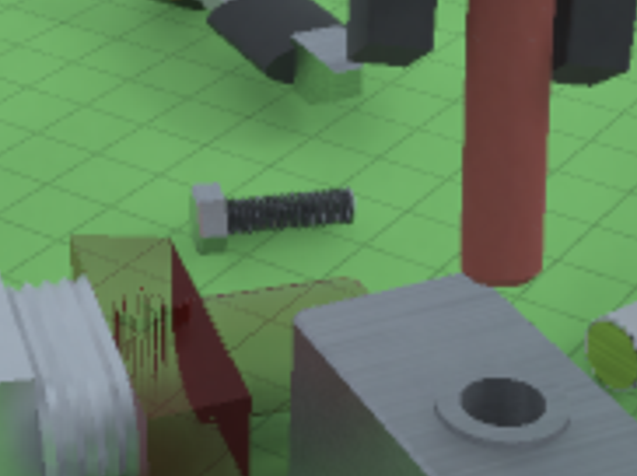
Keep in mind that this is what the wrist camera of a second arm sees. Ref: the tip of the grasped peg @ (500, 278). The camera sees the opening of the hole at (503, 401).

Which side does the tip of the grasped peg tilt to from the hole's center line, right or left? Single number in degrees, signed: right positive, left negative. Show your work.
Tip at (500, 278)
30 mm back along its center line: (508, 55)
If it were straight, that would be at (523, 72)
The difference has a component of 17.2 px left
At about 7.98 px/mm, that's 17.2 / 7.98 = 2.2 mm
Its top leans asin(2.2 / 30) = 4° that way, so its tip points right
Final answer: 4

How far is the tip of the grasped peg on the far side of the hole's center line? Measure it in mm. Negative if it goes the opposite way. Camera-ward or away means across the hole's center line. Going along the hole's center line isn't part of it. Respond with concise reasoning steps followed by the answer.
Tip at (500, 278), hole at (503, 401)
Gap along the axis ≈ 19.3 mm
Pushed straight in, it lands at (487, 395)
Its miss has a component of 4.9 px away from the camera
Scale that way ≈ 4.05 px/mm
Offset = 4.9 / 4.05 = 1.2 mm
Final answer: 1.2

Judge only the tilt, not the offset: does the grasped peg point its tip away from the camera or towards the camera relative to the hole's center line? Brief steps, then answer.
If it were straight, the grasped peg would be seen about 59° from end-on
It's seen about 72° from end-on
Its top leans 72 - 59 = 13° away from the camera, so its tip points towards the camera
Final answer: Towards
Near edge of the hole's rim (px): (500, 426)
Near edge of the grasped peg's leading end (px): (499, 287)
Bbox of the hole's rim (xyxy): [459, 377, 546, 427]
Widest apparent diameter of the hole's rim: 87 px
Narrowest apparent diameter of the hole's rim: 49 px
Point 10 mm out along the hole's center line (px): (510, 342)
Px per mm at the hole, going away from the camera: 4.1
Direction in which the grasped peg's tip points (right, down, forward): [0.03, 0.93, 0.36]
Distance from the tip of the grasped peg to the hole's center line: 2.5 mm
